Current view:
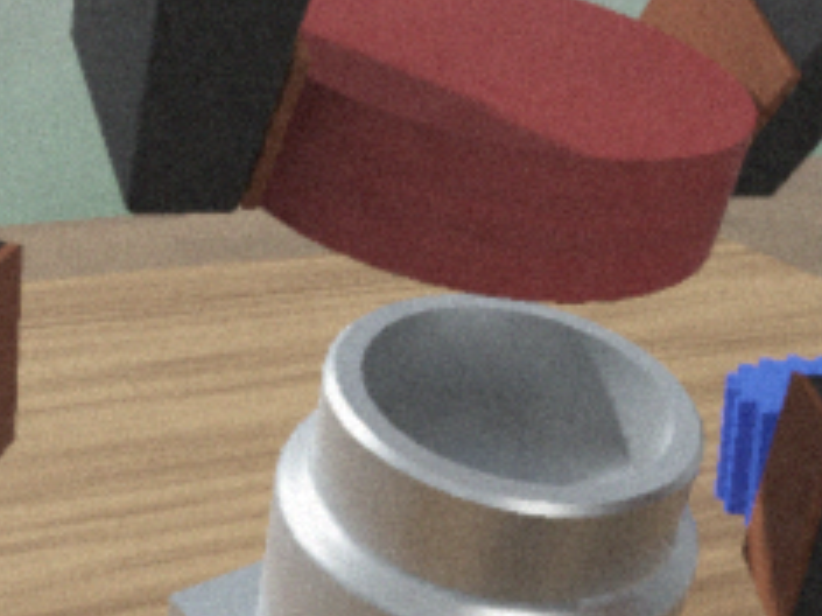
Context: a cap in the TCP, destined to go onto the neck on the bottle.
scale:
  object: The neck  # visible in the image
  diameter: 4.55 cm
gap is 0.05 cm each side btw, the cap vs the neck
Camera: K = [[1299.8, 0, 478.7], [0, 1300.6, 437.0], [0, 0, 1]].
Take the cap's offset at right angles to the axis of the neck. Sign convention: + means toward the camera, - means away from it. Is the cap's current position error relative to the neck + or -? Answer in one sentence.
The error is +.
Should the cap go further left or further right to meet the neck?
right
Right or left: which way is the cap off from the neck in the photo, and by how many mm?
Left, 10.2 mm
